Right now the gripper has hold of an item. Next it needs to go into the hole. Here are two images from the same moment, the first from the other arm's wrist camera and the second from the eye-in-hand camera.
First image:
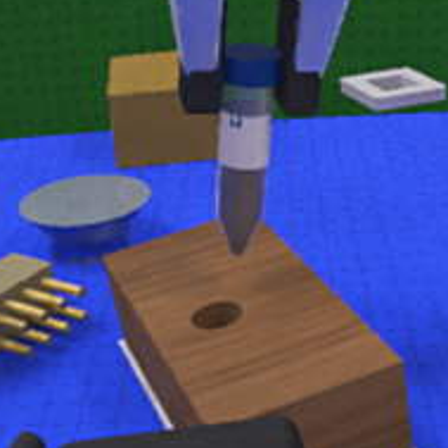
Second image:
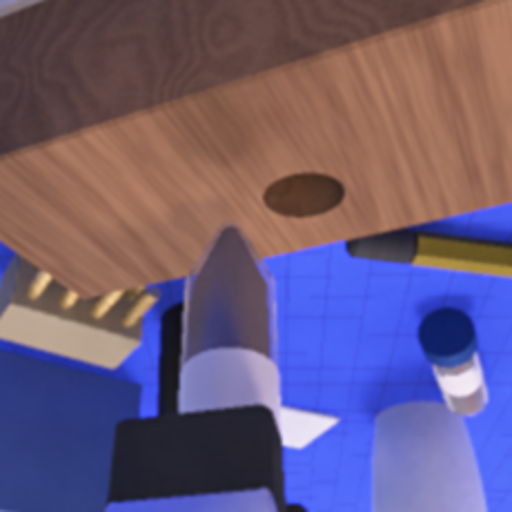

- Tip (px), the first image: [237, 256]
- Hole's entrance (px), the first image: [216, 315]
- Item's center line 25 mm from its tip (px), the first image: [243, 161]
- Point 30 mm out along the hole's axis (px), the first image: [191, 203]
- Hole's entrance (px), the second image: [303, 196]
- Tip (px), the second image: [230, 228]
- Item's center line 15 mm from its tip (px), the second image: [230, 310]
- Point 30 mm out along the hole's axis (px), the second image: [317, 379]
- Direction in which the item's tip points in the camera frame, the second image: [0.02, -0.77, 0.63]
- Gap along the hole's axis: 9.1 mm
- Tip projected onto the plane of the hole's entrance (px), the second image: [228, 175]
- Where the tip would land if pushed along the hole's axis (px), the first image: [243, 288]
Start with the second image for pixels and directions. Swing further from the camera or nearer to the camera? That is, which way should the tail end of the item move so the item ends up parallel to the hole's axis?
Further
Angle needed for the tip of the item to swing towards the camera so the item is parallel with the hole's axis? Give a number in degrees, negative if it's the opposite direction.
14
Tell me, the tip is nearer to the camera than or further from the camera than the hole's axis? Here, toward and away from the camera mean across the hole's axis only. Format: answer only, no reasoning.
Nearer
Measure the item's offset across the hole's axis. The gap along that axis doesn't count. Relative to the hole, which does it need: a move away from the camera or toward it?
away
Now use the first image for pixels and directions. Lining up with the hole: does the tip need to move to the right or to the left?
Left
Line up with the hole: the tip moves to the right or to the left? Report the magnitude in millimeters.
7.9 mm left
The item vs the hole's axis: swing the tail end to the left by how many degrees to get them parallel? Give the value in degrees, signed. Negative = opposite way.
14
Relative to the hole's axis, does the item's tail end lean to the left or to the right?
Right
